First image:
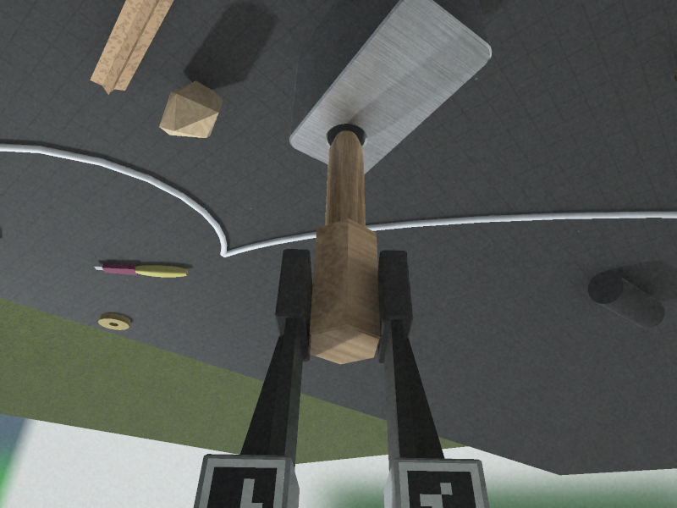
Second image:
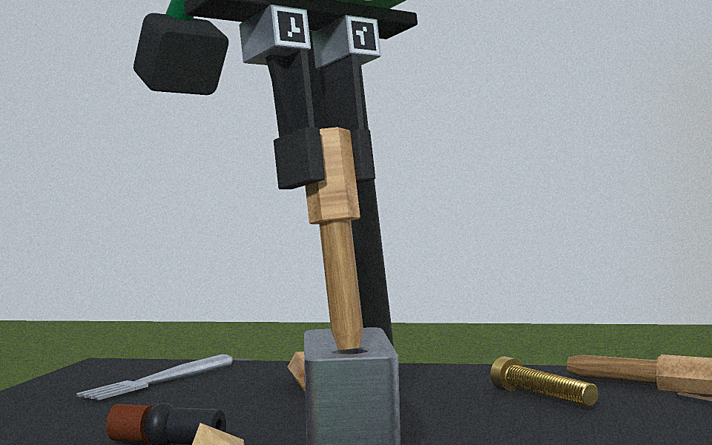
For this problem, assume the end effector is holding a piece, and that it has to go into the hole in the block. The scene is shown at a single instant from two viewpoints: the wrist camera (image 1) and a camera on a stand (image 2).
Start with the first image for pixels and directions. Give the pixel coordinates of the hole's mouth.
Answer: [346, 139]
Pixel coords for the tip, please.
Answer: [346, 140]
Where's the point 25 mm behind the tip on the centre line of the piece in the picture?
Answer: [345, 183]
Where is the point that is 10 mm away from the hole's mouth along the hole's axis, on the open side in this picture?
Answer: [346, 158]
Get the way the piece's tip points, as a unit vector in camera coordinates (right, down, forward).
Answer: [0.02, -0.76, 0.64]
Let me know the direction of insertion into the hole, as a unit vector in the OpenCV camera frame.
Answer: [0.02, -0.85, 0.53]
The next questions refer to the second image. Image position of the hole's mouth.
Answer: [349, 350]
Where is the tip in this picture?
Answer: [349, 348]
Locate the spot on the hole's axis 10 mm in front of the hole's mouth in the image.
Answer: [349, 325]
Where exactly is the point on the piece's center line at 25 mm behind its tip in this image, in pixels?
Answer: [342, 287]
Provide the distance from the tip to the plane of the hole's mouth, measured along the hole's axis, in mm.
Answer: 1
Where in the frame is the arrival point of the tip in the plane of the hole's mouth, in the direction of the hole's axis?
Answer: [349, 350]
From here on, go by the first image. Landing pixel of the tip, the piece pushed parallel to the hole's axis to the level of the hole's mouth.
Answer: [346, 139]
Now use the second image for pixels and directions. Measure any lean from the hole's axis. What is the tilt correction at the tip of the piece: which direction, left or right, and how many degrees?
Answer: Left, 5°
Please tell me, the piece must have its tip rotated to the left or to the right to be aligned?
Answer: To the left.
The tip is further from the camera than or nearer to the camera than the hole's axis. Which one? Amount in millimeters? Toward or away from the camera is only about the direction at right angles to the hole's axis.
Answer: 0 mm
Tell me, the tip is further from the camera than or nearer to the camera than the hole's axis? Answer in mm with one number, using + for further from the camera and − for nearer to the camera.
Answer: 0
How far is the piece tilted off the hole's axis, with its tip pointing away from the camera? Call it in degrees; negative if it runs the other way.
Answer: -7
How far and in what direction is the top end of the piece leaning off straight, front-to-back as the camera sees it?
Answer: 7° away from the camera
